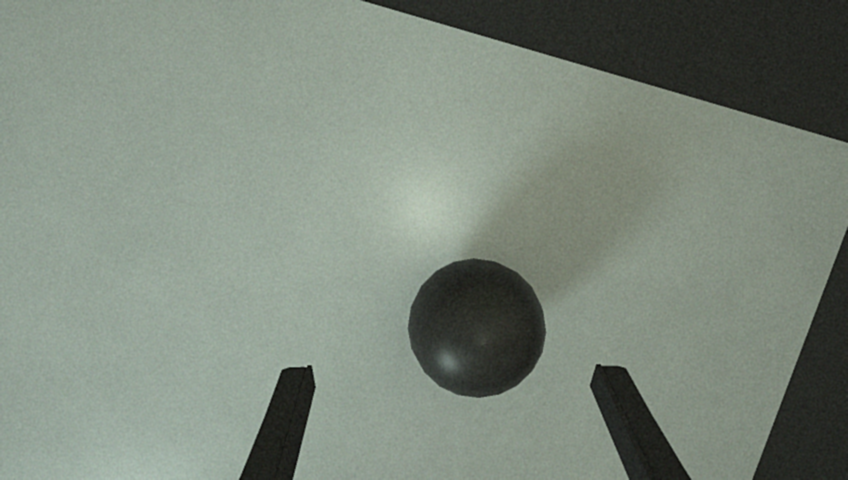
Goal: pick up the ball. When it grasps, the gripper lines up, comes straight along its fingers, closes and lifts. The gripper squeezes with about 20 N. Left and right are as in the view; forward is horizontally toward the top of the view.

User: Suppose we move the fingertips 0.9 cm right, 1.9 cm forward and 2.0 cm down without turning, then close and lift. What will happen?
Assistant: It slips out as the fingers close.

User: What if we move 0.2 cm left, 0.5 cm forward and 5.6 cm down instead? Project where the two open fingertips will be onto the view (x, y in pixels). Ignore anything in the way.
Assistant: (341, 304) and (530, 303)

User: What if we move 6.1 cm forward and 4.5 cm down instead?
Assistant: (339, 160) and (549, 161)

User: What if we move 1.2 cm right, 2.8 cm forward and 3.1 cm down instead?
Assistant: (370, 258) and (596, 258)

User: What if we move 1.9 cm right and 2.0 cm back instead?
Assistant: (386, 444) and (658, 442)

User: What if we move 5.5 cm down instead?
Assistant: (346, 317) and (537, 317)
